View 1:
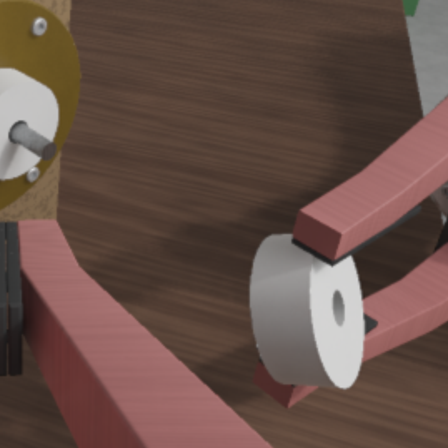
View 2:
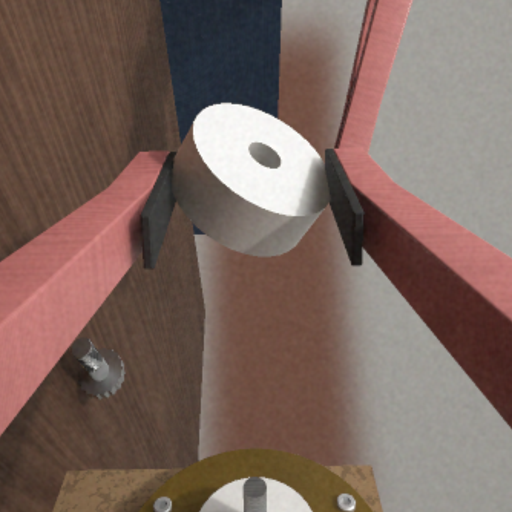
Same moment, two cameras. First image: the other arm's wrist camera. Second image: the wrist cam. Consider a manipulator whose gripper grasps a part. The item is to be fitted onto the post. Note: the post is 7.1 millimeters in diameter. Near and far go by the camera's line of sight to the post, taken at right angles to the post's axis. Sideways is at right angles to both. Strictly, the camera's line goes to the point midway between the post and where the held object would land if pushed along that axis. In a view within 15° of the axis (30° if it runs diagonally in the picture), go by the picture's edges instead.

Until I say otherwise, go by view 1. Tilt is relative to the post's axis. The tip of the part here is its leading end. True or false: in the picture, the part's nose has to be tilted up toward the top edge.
True
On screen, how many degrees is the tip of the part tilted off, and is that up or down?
33°, down
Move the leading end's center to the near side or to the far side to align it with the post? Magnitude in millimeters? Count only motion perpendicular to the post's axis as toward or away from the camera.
near side, 2.7 mm
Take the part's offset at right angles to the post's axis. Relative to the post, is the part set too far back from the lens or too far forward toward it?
Too far back from the lens, 2.7 mm.
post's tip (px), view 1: (49, 151)
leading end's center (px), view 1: (280, 308)
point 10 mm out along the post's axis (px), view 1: (68, 163)
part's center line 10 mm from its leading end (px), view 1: (319, 308)
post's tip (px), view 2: (254, 487)
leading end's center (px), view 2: (238, 195)
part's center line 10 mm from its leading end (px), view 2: (255, 168)
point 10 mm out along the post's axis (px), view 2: (254, 459)
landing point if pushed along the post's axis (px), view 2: (244, 490)
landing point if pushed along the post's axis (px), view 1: (50, 158)
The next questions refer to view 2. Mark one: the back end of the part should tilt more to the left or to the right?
left
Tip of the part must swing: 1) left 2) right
2
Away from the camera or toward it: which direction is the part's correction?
Away from the camera.
